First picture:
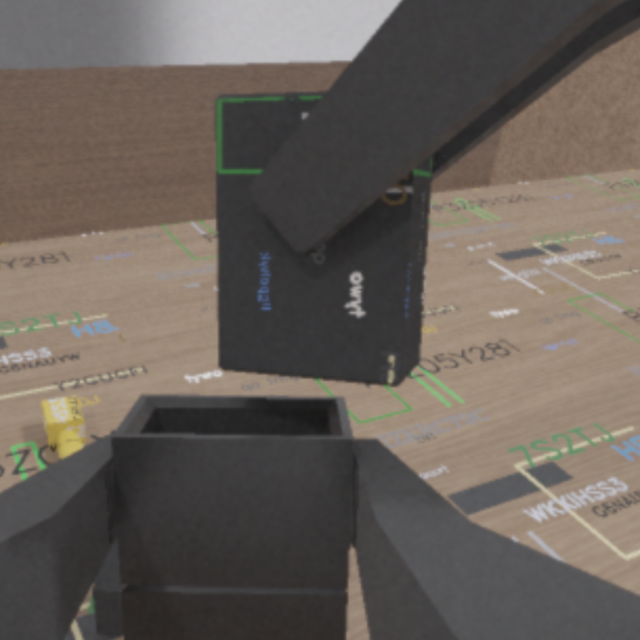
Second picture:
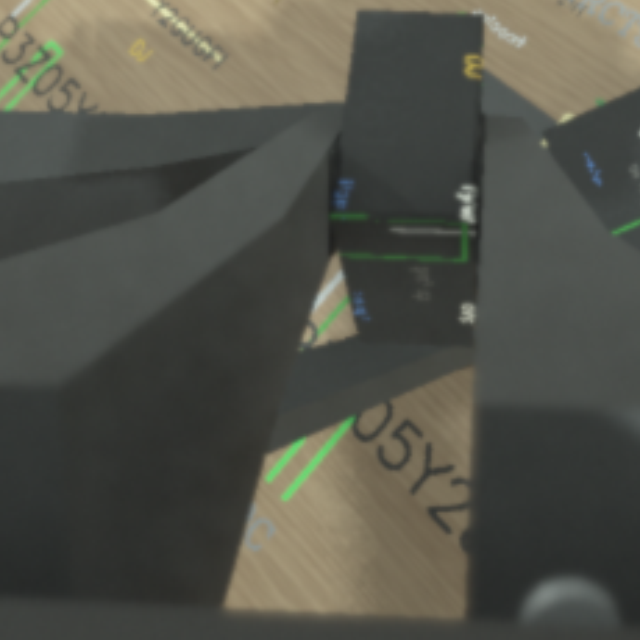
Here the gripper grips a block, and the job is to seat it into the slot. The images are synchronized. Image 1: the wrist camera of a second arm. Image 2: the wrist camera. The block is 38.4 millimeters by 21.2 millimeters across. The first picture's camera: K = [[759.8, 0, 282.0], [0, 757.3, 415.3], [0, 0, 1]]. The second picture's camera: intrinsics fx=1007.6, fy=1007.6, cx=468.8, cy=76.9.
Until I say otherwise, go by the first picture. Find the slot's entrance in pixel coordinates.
x=237, y=414

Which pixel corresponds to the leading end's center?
x=321, y=368

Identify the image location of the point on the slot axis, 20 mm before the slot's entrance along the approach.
x=236, y=323

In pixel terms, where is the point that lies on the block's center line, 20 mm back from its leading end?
x=323, y=274

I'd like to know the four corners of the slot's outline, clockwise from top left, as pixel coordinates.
x=155, y=399, x=328, y=401, x=332, y=432, x=135, y=430

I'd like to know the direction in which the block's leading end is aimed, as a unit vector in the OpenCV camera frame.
[-0.01, 0.96, 0.28]

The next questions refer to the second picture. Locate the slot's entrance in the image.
x=399, y=201

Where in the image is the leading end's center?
x=423, y=252

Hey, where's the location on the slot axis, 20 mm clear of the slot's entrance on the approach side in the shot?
x=391, y=155

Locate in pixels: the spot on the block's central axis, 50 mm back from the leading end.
x=413, y=118

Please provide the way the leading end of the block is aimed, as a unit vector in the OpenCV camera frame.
[0.00, 0.57, 0.82]

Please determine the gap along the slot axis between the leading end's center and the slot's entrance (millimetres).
10.1 mm

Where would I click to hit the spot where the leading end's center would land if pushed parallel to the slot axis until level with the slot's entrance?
x=426, y=273

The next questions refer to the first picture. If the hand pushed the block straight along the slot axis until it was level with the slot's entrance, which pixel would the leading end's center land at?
x=320, y=413

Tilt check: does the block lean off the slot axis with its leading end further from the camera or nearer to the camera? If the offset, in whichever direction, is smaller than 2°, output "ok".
ok

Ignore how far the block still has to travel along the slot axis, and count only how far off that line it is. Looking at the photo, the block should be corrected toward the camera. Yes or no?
Yes

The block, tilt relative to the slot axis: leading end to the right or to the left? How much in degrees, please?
0°

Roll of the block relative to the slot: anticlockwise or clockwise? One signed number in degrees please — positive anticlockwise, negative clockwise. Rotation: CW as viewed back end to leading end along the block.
-19

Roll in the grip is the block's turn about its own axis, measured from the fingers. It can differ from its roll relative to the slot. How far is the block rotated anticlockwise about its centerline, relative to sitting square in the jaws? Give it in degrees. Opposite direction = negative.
0

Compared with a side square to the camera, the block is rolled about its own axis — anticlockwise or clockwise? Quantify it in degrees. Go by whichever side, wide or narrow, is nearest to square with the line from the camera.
Clockwise, 16°
